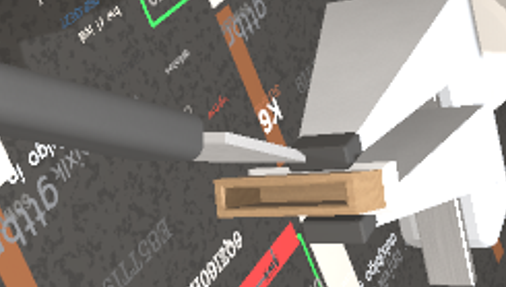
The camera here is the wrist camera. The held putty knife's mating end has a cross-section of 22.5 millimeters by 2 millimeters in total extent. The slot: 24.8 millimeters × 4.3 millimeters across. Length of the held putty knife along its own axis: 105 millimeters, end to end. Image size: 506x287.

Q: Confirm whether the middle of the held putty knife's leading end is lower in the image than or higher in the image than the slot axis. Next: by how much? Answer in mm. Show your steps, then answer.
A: Tip at (262, 159), slot at (281, 196)
Gap along the axis ≈ 1.3 mm
Pushed straight in, it lands at (264, 159)
Its miss has a component of 38.5 px toward the top of the picture
Scale that way ≈ 4.98 px/mm
Offset = 38.5 / 4.98 = 7.7 mm
=> 7.7 mm higher

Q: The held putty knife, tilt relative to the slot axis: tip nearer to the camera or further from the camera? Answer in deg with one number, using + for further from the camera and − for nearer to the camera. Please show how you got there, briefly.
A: If it were straight, the held putty knife would be seen about 21° from end-on
It's seen about 28° from end-on
Its tail end leans 28 - 21 = 7° further from the camera, so its tip points nearer to the camera
=> -7

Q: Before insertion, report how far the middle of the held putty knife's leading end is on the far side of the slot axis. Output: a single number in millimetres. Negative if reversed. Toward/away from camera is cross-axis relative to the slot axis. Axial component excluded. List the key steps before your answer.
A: Tip at (262, 159), slot at (281, 196)
Gap along the axis ≈ 1.3 mm
Pushed straight in, it lands at (264, 159)
Its miss has a component of 10.9 px further from the camera
Scale that way ≈ 4.77 px/mm
Offset = 10.9 / 4.77 = 2.3 mm
=> 2.3

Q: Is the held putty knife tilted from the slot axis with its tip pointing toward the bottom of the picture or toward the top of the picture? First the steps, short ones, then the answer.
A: Tip at (262, 159)
50 mm back along its center line: (117, 127)
If it were straight, that would be at (148, 167)
The difference has a component of 43.7 px toward the top of the picture
At about 6.1 px/mm, that's 43.7 / 6.1 = 7.2 mm
Its tail end leans asin(7.2 / 50) = 8° that way, so its tip points toward the bottom of the picture
=> down

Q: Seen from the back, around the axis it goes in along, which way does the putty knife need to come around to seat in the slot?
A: Counterclockwise

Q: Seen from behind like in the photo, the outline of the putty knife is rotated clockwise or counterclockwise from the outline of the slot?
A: clockwise
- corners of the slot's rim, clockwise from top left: (222, 187), (343, 182), (346, 205), (225, 208)
